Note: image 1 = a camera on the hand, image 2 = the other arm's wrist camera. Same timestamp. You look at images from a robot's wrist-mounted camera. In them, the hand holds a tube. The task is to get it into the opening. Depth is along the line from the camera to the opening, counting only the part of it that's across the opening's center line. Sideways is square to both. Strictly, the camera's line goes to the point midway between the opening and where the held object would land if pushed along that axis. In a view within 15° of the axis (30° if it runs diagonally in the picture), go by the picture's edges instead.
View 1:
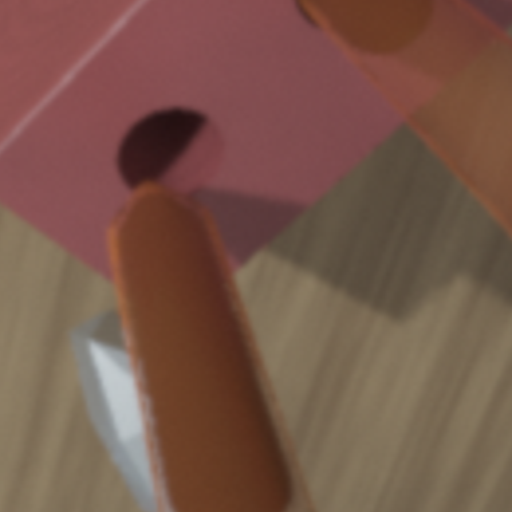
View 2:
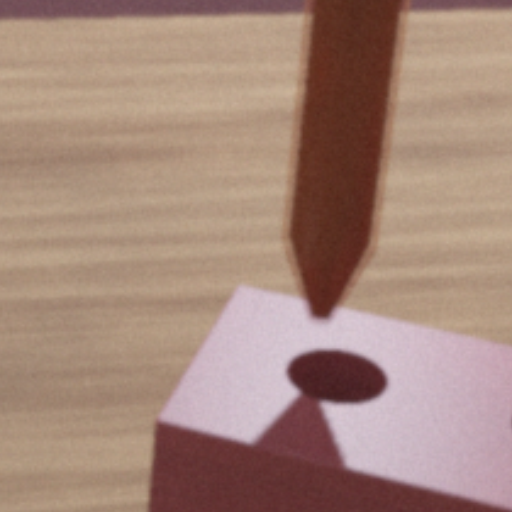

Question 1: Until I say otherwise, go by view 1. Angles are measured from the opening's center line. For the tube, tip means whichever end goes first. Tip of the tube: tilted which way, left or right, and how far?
4° to the right
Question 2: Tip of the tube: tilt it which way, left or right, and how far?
4° to the left
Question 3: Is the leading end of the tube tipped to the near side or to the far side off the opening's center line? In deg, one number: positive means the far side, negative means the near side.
4
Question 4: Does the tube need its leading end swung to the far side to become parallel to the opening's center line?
no
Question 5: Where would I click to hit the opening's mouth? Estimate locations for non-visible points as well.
(170, 155)
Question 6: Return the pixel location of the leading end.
(149, 192)
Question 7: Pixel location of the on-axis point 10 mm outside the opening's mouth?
(187, 188)
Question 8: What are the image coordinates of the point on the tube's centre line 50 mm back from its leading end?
(207, 407)
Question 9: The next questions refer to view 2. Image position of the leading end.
(319, 320)
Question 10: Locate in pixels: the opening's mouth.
(337, 376)
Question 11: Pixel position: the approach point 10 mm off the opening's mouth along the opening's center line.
(345, 322)
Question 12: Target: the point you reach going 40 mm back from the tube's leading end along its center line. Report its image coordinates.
(348, 75)
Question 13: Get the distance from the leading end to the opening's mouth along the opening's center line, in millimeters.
8 mm
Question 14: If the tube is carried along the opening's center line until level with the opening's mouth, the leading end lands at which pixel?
(313, 361)
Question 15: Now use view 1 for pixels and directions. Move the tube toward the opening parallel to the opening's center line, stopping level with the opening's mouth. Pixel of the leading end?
(137, 166)
